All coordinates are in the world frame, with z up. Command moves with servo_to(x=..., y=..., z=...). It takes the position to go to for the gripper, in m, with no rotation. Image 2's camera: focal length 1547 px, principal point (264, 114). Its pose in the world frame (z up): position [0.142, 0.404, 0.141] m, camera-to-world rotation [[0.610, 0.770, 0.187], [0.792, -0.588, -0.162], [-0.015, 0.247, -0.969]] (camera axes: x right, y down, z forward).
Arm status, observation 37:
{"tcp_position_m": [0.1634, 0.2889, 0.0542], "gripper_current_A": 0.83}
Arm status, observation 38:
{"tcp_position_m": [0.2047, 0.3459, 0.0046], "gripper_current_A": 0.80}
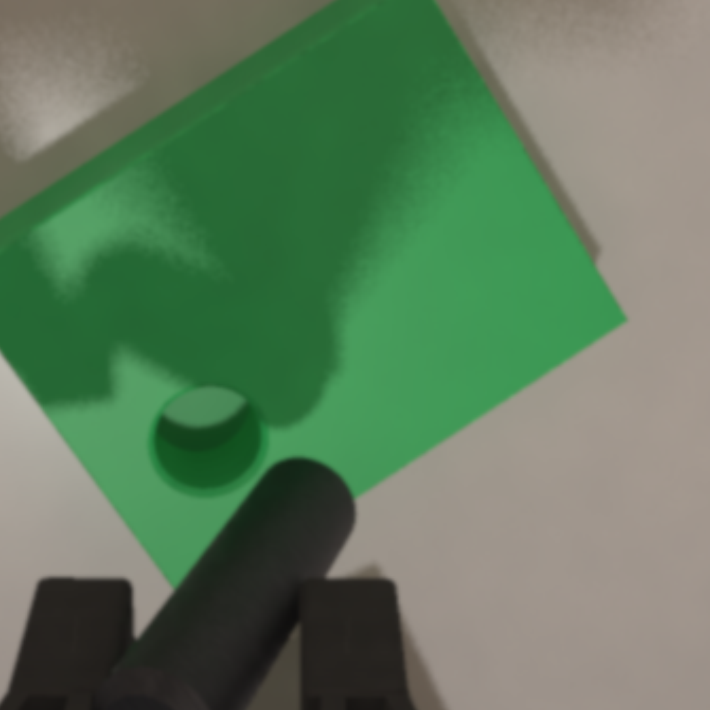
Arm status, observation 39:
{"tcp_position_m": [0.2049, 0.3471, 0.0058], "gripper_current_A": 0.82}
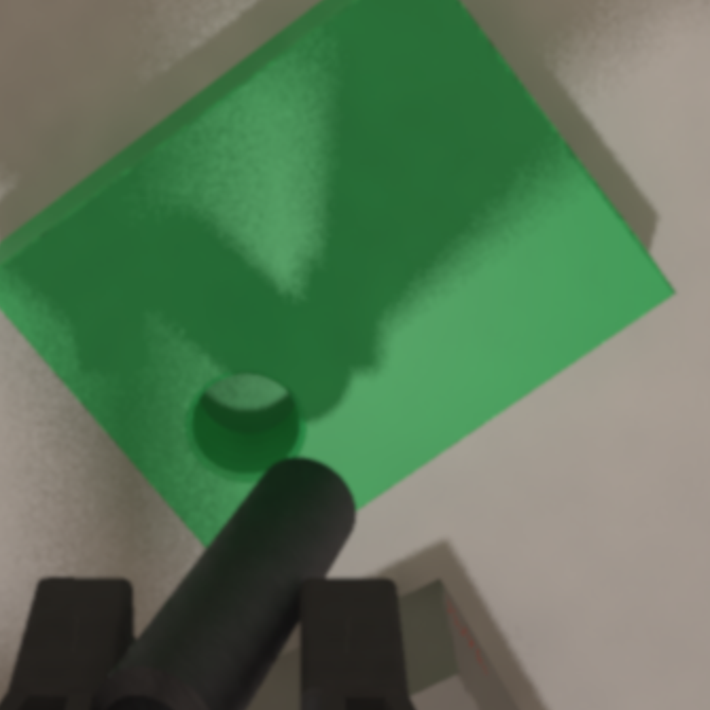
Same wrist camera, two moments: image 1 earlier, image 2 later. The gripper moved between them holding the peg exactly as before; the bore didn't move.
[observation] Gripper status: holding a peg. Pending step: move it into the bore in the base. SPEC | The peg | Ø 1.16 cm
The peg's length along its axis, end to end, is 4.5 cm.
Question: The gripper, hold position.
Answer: servo_to(x=0.2049, y=0.3471, z=0.0058)
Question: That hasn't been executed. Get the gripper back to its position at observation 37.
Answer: servo_to(x=0.1634, y=0.2889, z=0.0542)
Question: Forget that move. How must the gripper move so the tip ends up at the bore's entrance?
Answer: servo_to(x=0.2003, y=0.3411, z=-0.0121)
